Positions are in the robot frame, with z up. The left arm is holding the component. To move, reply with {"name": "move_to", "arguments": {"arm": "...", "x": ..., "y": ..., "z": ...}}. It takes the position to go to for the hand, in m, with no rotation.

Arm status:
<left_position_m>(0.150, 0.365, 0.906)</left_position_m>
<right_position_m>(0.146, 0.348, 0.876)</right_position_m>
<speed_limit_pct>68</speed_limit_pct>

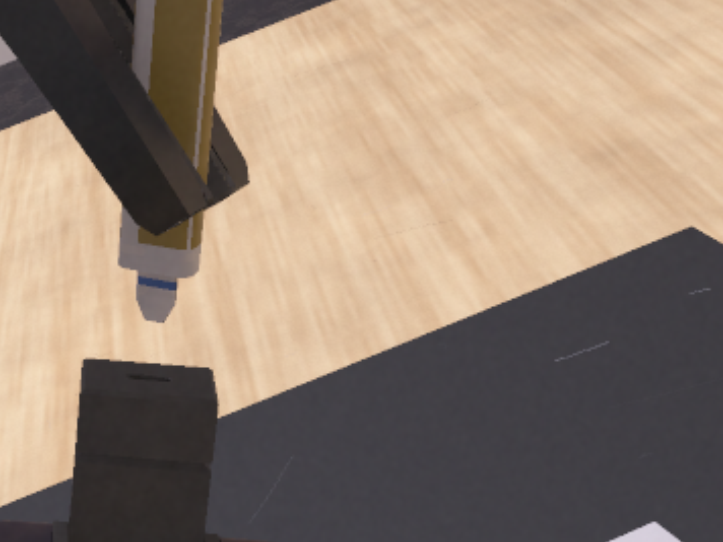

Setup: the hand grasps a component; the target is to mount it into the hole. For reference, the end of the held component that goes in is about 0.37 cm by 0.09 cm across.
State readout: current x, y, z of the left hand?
(0.150, 0.365, 0.906)
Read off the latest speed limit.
68%
